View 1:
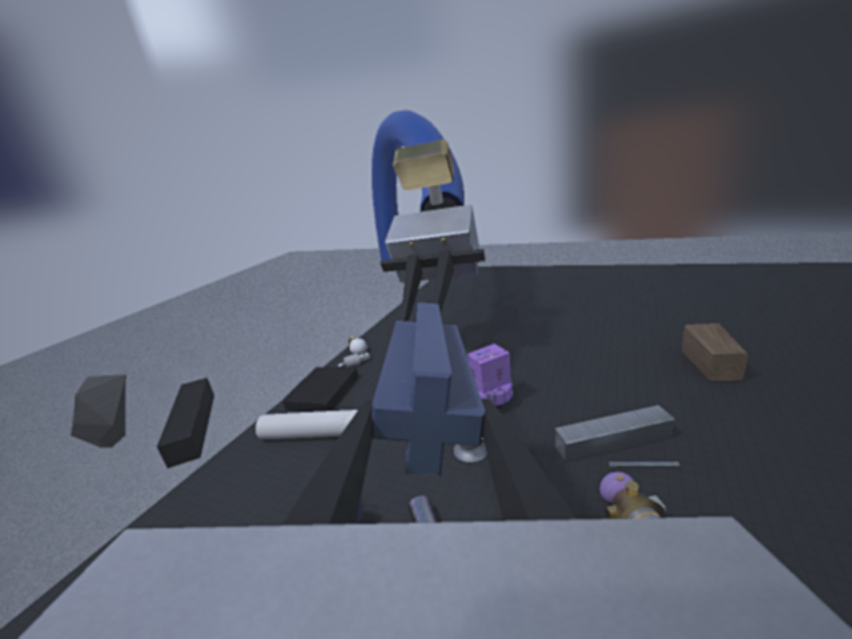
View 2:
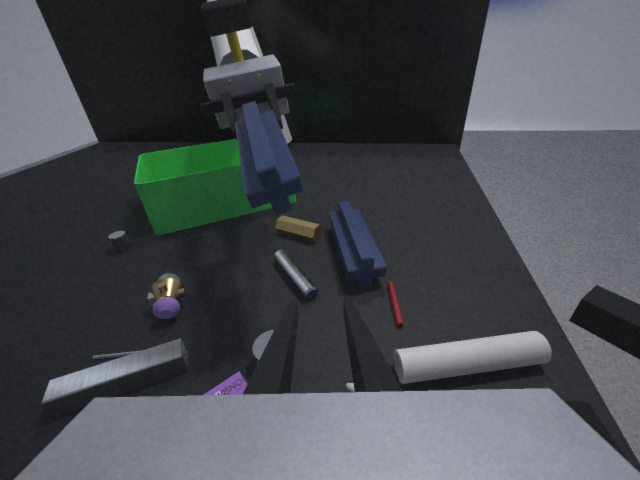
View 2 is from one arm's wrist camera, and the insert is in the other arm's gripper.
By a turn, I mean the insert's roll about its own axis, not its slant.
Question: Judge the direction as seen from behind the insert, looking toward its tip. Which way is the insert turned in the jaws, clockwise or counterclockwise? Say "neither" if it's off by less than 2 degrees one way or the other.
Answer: clockwise
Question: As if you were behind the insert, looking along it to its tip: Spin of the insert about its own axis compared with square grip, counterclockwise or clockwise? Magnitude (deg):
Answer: 6 degrees clockwise
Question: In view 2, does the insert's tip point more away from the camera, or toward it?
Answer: toward
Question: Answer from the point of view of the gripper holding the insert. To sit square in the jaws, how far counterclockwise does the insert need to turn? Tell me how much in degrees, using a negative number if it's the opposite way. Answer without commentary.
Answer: +6
